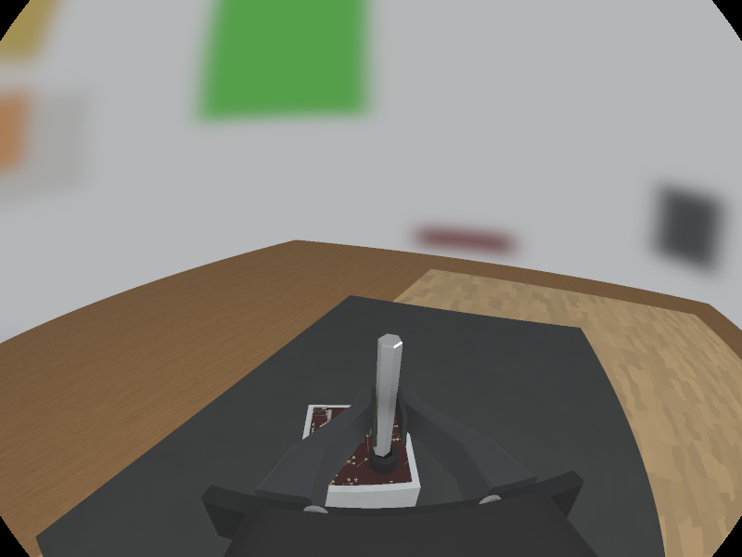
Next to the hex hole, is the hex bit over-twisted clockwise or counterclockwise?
counterclockwise

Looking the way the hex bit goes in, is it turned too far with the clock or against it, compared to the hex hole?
Against it

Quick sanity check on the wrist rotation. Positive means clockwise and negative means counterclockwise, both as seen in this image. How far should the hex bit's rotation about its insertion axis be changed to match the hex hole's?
11°

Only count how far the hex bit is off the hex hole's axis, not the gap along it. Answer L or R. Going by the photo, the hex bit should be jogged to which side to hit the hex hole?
R

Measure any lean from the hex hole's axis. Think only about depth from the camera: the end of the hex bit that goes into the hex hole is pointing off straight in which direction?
Away from the camera

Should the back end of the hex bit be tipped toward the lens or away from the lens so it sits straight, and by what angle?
Away from the lens, 5°

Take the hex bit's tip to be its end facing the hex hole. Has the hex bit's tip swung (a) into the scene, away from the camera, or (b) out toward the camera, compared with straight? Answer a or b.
a
